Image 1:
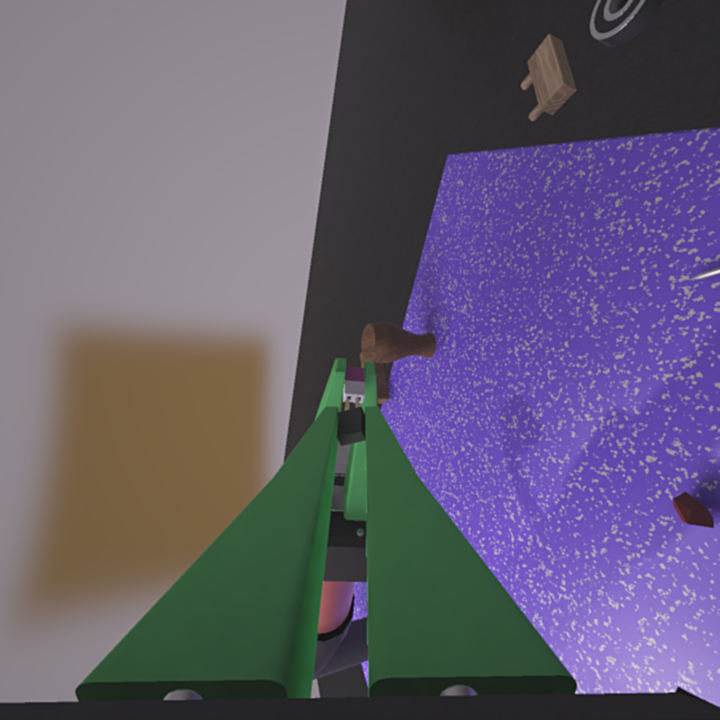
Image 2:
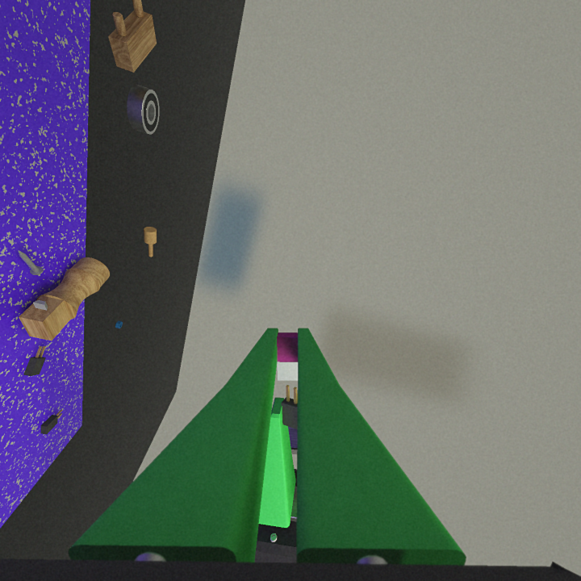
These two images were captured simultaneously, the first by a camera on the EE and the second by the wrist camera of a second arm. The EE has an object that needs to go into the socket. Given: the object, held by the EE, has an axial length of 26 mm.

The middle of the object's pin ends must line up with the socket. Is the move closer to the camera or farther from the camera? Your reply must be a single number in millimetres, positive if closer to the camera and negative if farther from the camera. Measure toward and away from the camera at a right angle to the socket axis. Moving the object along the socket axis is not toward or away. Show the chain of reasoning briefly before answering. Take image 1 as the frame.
Image 1: leading end at (352, 399), socket at (354, 398)
Image 2: leading end at (291, 386), socket at (287, 377)
Let g be the gap along the axis, d the offset away from image 1's camera, and s the offset to the right in image 1
s ≈ -0.8 mm
In image 1 it looks 0.6 mm out along the axis: 0.62 g + 0.79 d = 0.6
In image 2 it looks 5.0 mm out along the axis: 0.84 g + 0.54 d - 0.09 s = 5.0
Solving: g = 10.9 mm, d = -7.8 mm
Answer: -7.8
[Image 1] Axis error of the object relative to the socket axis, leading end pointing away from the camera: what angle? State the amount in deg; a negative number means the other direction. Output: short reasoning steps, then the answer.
If it were straight, the object would be seen about 38° from end-on
It's seen about 38° from end-on
Its rear end leans 38 - 38 = 0°
Answer: 0
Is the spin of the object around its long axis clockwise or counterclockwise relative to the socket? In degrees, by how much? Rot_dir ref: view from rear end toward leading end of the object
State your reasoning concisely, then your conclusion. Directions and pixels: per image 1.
Across its leading end, its midline runs from (346, 401) to (359, 398)
Matched to the socket, that would run from (345, 398) to (359, 400)
So it's rolled about 26° counterclockwise
Answer: 26 degrees counterclockwise
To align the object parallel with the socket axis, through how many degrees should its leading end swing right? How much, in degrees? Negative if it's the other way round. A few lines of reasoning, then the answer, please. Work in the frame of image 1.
Leading end at (352, 399)
20 mm back along its center line: (351, 428)
If it were straight, that would be at (352, 428)
The difference has a component of 1.3 px left
At about 2.31 px/mm, that's 1.3 / 2.31 = 0.6 mm
Its rear end leans asin(0.6 / 20) = 2° that way, so its leading end points right
Answer: -2
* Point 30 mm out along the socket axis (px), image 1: (354, 439)
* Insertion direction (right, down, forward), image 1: [-0.04, -0.53, 0.85]
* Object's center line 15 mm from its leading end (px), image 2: (292, 408)
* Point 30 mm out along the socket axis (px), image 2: (288, 423)
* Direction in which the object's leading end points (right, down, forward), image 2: [-0.03, -0.96, -0.27]
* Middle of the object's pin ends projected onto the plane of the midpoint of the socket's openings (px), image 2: (291, 370)
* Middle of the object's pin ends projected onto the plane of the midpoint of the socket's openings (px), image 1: (352, 386)
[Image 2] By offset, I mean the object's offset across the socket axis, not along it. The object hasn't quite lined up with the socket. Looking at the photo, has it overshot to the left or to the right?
It has overshot to the right.
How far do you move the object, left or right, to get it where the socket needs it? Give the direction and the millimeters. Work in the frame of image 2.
2.0 mm left
